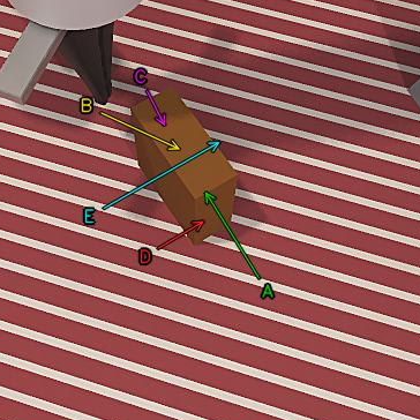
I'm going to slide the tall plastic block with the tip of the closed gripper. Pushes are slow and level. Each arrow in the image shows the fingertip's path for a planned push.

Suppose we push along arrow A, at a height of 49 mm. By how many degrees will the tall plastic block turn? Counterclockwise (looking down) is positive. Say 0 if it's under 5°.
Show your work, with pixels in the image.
The push goes from [259, 278] to [206, 193].
In the image, it goes mostly up.
The center of mass is at [183, 169]. Projected to the push's height, it's at [183, 154].
The push's line passes through the center of mass.
Pushing up, through the center of mass, slides it with almost no turn.
Answer: 0
